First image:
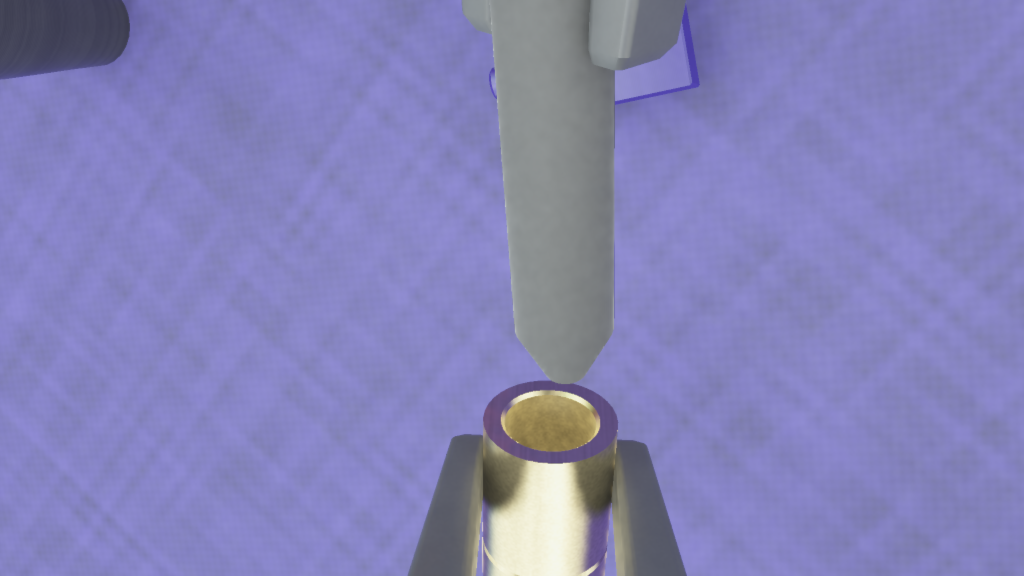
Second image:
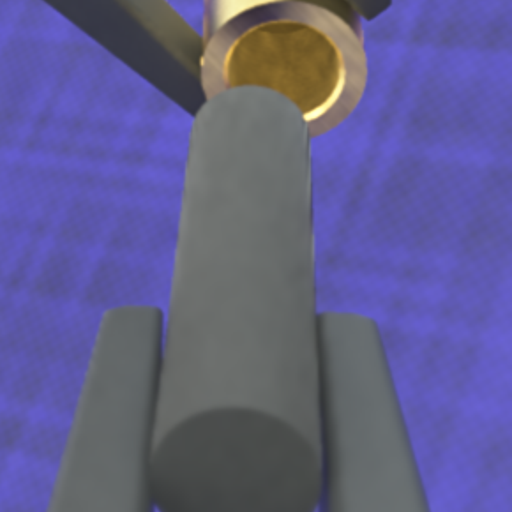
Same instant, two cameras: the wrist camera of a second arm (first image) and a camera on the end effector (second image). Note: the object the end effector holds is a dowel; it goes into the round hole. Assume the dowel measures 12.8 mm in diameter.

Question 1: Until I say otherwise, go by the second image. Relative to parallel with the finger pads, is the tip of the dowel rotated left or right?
Right
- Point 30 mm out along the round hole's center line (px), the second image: (290, 225)
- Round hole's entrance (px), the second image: (283, 73)
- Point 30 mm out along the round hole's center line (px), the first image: (559, 232)
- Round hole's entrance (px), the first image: (550, 419)
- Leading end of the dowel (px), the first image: (565, 369)
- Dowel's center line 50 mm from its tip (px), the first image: (552, 4)
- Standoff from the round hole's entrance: 11.6 mm
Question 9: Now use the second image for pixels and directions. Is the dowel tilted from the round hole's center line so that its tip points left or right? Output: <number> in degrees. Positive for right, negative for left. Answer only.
1
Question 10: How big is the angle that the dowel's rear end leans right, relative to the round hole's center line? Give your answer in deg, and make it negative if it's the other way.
-1
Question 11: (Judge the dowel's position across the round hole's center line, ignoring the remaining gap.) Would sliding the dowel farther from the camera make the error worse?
No
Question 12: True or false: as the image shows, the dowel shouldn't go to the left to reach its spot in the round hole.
True
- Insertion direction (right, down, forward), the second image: [0.04, -0.49, 0.87]
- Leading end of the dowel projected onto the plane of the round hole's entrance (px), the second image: (250, 58)
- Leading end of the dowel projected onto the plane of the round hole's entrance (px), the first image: (562, 438)
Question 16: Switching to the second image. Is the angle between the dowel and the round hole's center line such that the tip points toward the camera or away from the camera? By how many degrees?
Away, 8 deg
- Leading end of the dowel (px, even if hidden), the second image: (251, 111)
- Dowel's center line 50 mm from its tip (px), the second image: (240, 356)
